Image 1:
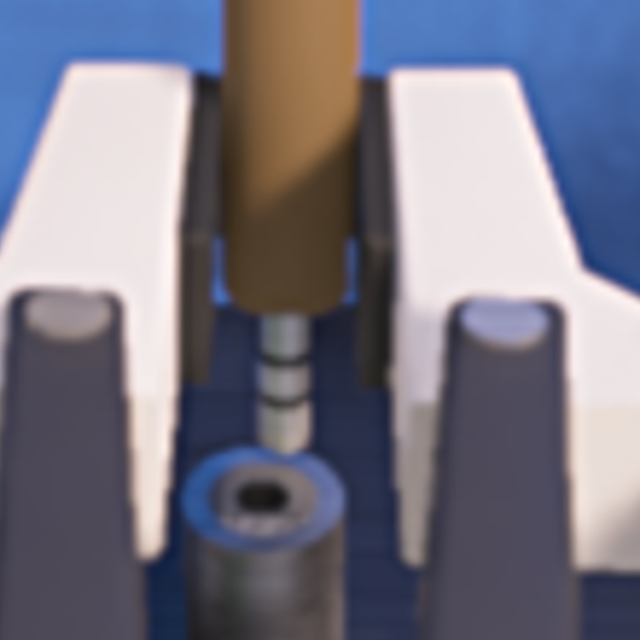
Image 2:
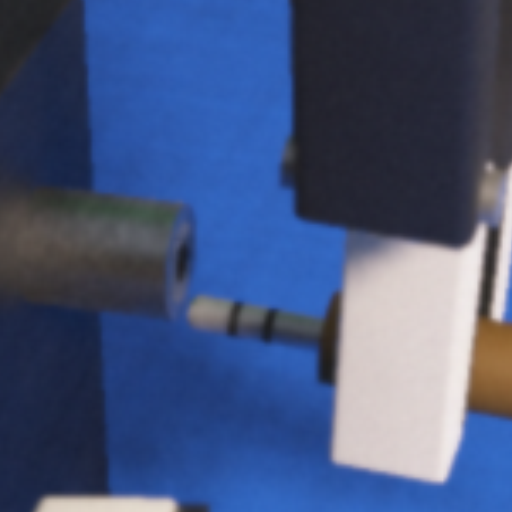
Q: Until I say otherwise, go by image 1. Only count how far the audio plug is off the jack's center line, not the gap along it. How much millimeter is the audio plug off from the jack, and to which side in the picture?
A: 1.5 mm to the right
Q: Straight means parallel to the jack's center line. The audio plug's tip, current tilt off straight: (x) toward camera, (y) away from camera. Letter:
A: x
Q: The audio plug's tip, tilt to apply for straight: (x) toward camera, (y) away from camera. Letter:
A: y
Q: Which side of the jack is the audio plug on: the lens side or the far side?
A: the far side
